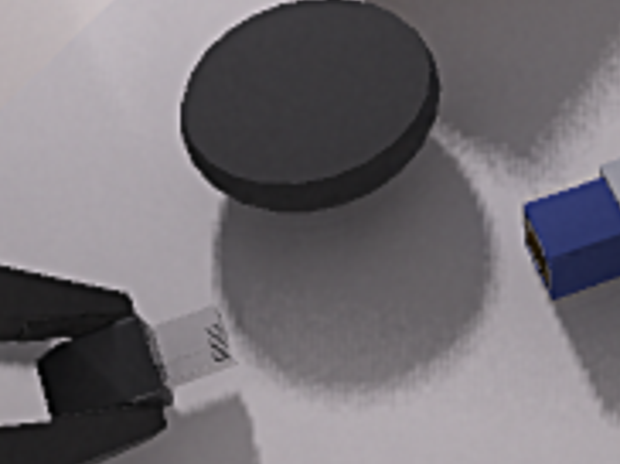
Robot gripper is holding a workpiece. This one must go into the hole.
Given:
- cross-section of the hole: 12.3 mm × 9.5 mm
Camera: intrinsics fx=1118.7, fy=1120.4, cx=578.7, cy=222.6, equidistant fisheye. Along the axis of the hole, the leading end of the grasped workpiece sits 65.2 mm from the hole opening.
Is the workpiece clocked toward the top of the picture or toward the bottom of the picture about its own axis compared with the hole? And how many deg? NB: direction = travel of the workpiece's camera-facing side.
Unclear from this view: somewhere between 2° down and 30° down. I'd look again from closer, or from another side.
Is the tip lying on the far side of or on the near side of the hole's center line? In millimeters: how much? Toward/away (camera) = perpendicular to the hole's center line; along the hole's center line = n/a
Can't tell exactly from this view: probably between 0 mm and 17 mm to the far side. I'd look again from closer, or from another side.
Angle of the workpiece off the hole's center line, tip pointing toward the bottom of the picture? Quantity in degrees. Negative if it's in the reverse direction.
0
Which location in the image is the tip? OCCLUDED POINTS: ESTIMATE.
(225, 335)
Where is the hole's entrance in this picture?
(536, 253)
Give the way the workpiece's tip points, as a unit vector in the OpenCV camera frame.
[0.92, -0.32, 0.23]
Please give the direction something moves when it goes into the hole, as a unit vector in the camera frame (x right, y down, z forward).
[0.92, -0.32, 0.22]
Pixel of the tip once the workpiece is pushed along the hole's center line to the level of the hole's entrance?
(527, 231)
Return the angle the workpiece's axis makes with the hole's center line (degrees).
1
